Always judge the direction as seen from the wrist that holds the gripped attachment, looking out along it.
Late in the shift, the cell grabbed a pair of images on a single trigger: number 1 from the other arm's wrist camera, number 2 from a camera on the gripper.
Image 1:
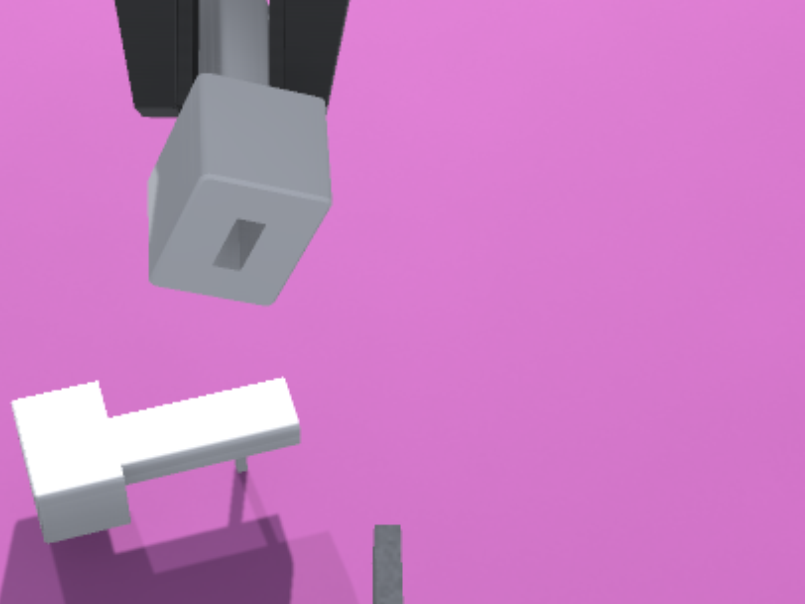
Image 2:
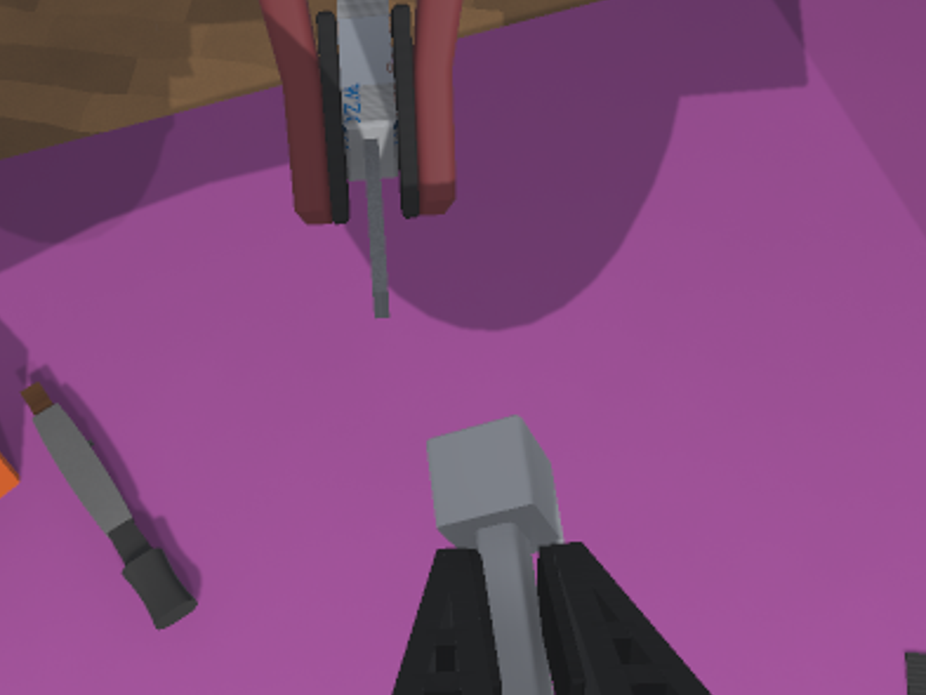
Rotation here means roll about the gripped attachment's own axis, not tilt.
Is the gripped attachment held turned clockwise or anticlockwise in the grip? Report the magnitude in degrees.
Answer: 20 deg anticlockwise

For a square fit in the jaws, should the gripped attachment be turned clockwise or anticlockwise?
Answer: Clockwise

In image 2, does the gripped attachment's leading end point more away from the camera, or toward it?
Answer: Away
